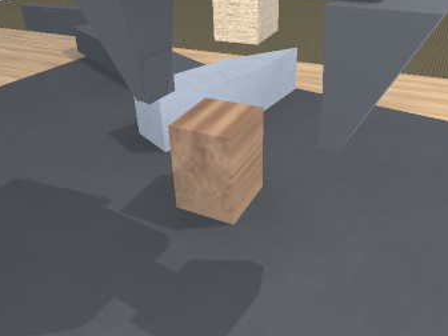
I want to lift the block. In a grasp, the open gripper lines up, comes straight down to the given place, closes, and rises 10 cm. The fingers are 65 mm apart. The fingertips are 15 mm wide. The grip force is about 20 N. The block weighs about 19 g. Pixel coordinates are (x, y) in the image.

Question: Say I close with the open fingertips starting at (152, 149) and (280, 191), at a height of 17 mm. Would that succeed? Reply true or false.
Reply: true
